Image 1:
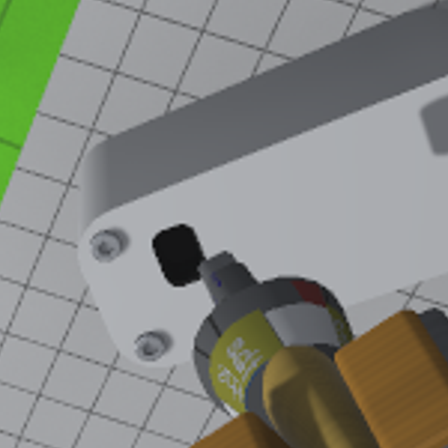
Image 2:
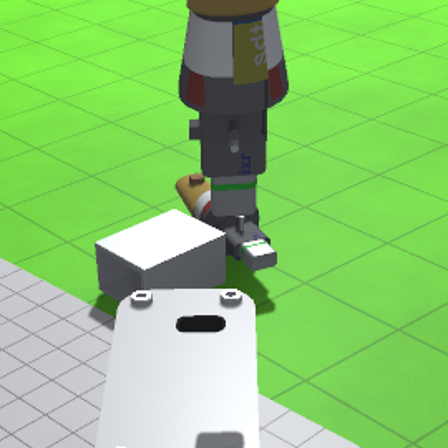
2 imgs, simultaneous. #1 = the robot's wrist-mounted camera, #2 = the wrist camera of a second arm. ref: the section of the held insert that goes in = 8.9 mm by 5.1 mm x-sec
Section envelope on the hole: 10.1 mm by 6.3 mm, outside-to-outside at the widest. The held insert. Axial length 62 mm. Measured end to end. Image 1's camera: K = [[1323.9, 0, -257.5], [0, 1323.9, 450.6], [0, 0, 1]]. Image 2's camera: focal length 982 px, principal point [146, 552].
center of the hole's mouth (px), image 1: [180, 255]
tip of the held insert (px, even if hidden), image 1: [223, 280]
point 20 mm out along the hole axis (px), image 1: [187, 307]
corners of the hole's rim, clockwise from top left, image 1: [151, 237], [188, 223], [209, 274], [172, 287]
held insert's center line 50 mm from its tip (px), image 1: [336, 440]
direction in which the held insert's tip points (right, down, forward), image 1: [0.06, -0.48, 0.88]
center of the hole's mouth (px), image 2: [200, 324]
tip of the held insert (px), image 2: [233, 208]
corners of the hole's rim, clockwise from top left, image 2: [178, 317], [223, 316], [222, 331], [177, 331]
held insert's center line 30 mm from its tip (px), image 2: [232, 58]
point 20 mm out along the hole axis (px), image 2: [199, 240]
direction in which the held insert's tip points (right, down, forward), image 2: [0.08, 0.59, 0.80]
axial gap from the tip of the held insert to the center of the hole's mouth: 30.3 mm
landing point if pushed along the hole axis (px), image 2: [232, 340]
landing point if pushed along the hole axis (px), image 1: [207, 203]
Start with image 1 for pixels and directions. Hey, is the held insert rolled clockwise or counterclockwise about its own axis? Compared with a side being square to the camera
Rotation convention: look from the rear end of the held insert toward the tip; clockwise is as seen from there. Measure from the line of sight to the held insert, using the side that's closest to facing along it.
clockwise
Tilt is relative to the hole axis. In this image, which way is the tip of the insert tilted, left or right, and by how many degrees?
Left, 9.6 degrees
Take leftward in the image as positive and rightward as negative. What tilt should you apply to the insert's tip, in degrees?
-9.6°
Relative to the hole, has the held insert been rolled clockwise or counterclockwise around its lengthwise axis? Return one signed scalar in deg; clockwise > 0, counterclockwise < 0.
-1.9
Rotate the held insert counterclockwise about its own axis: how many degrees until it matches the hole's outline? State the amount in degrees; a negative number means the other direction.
-1.9
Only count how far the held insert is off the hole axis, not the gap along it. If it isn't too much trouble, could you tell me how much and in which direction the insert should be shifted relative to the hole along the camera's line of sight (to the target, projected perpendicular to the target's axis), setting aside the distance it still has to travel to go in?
8.4 mm away from the camera
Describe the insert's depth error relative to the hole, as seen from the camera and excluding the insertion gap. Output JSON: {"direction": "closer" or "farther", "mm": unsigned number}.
{"direction": "closer", "mm": 8.4}
